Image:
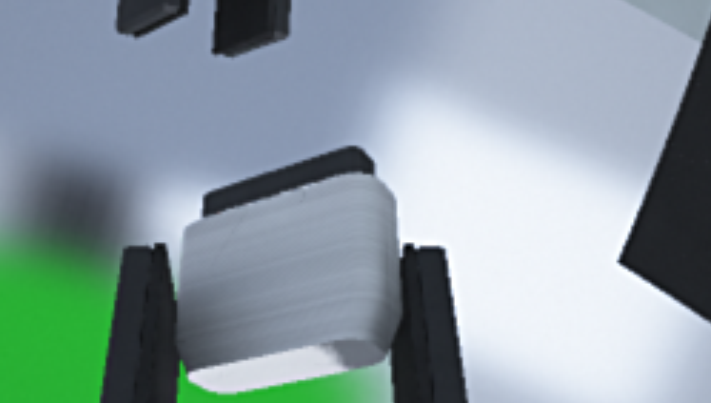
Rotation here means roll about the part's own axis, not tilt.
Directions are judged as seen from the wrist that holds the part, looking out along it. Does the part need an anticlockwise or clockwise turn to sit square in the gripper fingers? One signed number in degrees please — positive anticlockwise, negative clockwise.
-30
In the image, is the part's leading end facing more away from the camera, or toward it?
away
